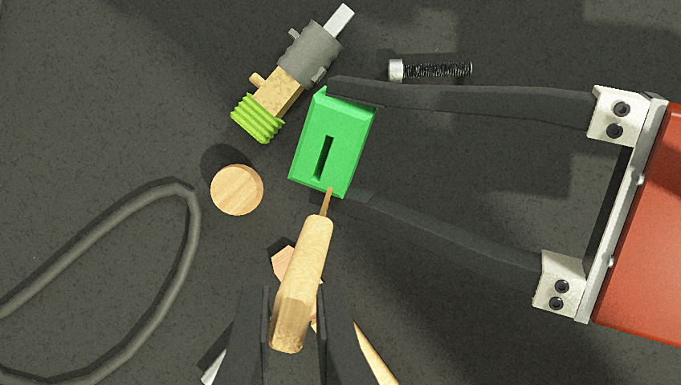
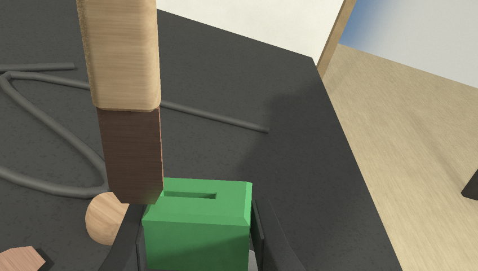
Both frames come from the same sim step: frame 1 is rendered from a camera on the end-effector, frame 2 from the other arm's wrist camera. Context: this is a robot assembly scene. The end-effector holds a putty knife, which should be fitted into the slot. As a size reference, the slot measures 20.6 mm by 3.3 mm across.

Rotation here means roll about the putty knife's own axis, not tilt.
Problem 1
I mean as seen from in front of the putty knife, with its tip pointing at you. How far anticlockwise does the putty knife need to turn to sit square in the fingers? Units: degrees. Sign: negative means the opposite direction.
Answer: -13
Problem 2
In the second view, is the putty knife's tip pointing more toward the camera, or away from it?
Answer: Away
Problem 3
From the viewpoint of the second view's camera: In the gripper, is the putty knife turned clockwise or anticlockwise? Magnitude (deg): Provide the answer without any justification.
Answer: 13° clockwise
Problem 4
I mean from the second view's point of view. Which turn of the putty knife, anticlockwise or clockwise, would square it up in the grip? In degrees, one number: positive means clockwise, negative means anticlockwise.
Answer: -13
